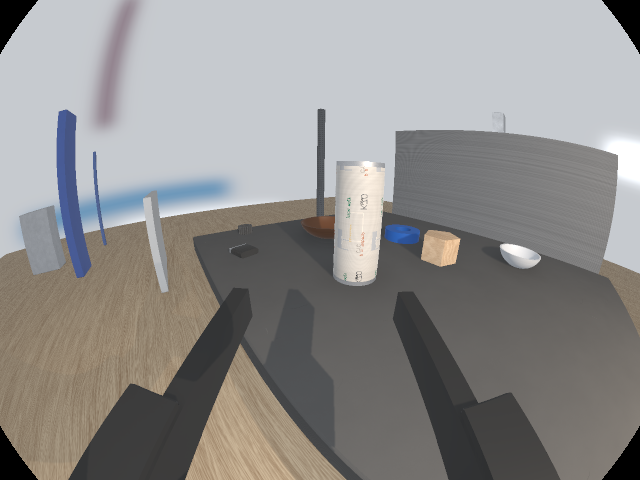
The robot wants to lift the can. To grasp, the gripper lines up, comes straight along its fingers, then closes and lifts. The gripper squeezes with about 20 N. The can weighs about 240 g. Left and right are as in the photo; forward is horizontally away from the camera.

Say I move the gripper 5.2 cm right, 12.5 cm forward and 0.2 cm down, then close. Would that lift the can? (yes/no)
no

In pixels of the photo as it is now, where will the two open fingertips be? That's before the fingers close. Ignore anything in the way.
(337, 235) and (406, 236)

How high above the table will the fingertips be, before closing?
6.1 cm
